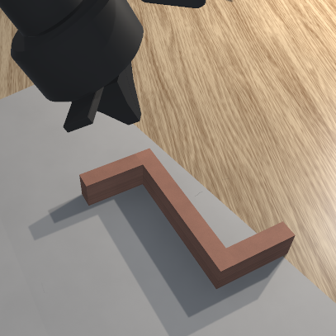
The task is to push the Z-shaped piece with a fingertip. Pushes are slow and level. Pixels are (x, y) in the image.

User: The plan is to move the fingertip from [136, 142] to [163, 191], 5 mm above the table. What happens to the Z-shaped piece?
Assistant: It slides along with almost no turn.
